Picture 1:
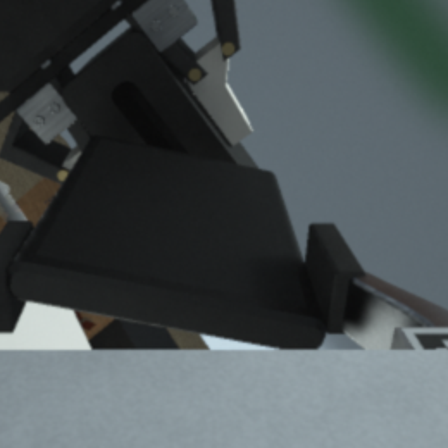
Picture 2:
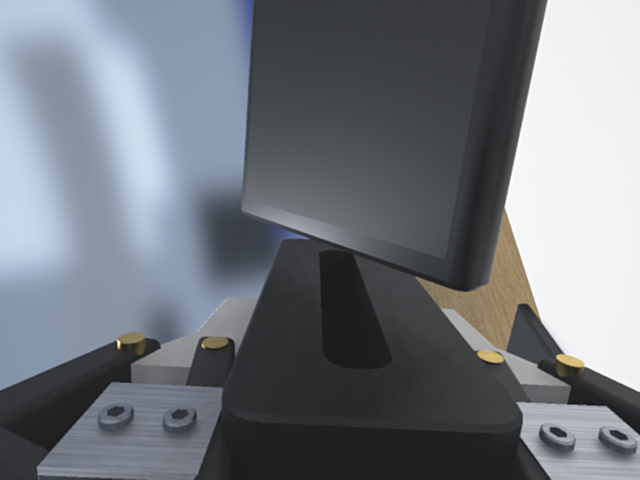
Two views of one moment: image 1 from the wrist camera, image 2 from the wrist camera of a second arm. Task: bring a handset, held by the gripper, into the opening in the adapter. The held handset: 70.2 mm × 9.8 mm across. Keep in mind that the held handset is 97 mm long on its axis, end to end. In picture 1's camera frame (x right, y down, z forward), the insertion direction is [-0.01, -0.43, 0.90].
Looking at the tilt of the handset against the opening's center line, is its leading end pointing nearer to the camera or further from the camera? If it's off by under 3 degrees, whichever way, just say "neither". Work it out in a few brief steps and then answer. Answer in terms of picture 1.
If it were straight, the handset would be seen about 18° from end-on
It's seen about 19° from end-on
Its rear end leans 19 - 18 = 1° further from the camera, so its leading end points nearer to the camera
Final answer: neither
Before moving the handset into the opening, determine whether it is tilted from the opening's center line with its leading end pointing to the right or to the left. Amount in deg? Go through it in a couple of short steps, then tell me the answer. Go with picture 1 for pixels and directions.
Leading end at (182, 164)
50 mm back along its center line: (177, 221)
If it were straight, that would be at (183, 219)
The difference has a component of 6.5 px to the left
At about 3.47 px/mm, that's 6.5 / 3.47 = 1.9 mm
Its rear end leans asin(1.9 / 50) = 2° that way, so its leading end points to the right
Final answer: 2 degrees right
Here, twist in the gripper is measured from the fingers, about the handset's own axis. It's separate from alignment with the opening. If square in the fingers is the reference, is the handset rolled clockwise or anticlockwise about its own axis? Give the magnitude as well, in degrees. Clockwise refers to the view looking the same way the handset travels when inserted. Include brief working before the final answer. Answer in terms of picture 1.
Across its leading end, its midline runs from (93, 145) to (270, 182)
Square in the fingers, that would run from (92, 162) to (274, 166)
So it's rolled about 11° clockwise
Final answer: 11 degrees clockwise
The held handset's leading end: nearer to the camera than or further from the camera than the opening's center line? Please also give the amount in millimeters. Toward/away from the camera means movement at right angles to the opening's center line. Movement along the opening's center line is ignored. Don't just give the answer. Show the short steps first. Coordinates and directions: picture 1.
Picture 1: leading end at (182, 164), opening at (176, 159)
Picture 2: leading end at (334, 242), opening at (343, 287)
Let g be the gap along the axis, d the offset away from picture 1's camera, and s the offset to the right in picture 1
s ≈ 2.3 mm
In picture 1 it looks 1.6 mm out along the axis: 0.31 g + 0.95 d - 0.02 s = 1.6
In picture 2 it looks 9.9 mm out along the axis: 0.95 g + 0.27 d + 0.17 s = 9.9
Solving: g = 10.5 mm, d = -1.7 mm
Final answer: 1.7 mm nearer
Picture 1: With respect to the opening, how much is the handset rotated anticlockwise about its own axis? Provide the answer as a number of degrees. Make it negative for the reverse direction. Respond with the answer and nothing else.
+41
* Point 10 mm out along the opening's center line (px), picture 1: (176, 168)
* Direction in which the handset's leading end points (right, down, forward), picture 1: [0.03, -0.44, 0.90]
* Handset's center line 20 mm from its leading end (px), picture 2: (344, 151)
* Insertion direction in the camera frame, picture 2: [-0.06, 0.98, 0.21]
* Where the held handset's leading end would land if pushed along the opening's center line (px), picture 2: (331, 286)
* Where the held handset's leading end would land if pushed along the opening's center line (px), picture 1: (182, 155)
